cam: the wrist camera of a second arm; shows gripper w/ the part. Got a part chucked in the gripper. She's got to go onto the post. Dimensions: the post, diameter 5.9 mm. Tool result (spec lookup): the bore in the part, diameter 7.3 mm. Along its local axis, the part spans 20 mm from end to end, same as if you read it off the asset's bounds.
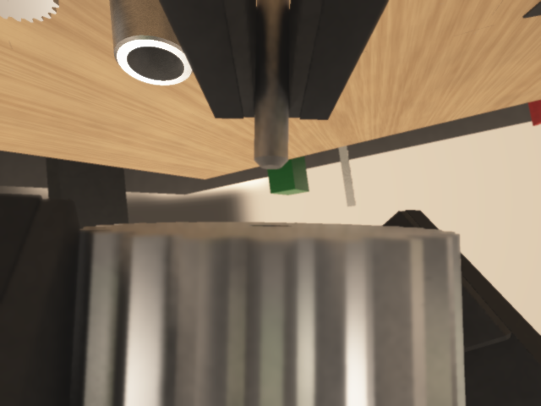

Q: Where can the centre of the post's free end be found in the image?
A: (270, 167)
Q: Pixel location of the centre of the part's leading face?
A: (269, 225)
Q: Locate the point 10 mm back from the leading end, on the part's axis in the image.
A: (269, 286)
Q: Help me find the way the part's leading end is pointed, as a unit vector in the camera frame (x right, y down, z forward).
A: [0.01, -1.00, 0.06]
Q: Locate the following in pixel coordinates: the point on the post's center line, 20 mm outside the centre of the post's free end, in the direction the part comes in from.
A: (269, 287)
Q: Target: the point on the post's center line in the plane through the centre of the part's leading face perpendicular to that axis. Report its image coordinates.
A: (270, 225)
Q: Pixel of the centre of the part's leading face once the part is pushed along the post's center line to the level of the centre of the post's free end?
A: (270, 167)
